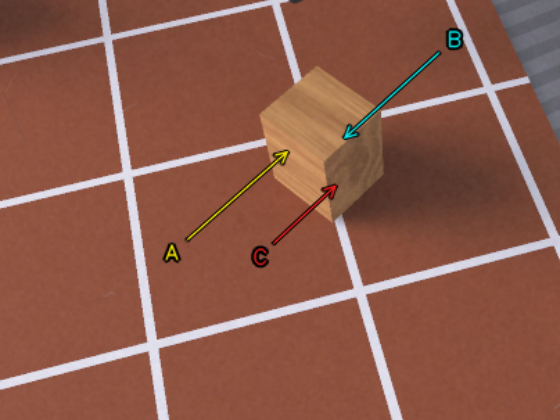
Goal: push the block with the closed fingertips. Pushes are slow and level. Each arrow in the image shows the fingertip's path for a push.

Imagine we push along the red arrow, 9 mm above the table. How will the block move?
It slides, and turns counterclockwise by about 25° (seen from above).
